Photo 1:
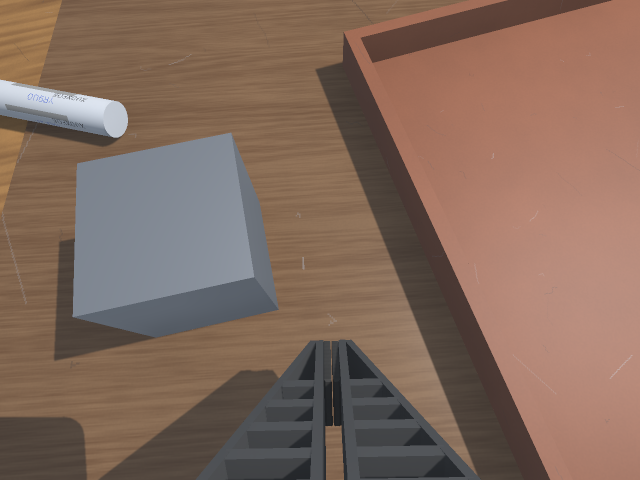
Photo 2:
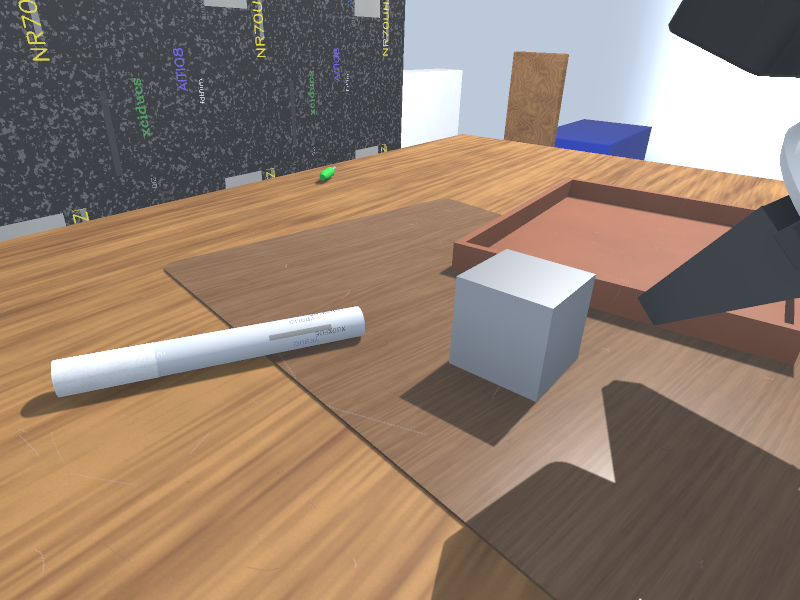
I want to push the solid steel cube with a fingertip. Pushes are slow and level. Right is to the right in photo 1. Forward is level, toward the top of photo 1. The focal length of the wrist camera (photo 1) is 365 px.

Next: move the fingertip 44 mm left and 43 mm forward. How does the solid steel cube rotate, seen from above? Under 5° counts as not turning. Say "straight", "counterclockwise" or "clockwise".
counterclockwise

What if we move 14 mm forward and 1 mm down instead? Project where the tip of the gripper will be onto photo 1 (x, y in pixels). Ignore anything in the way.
(330, 313)

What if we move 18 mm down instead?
(331, 364)

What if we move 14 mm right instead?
(380, 362)
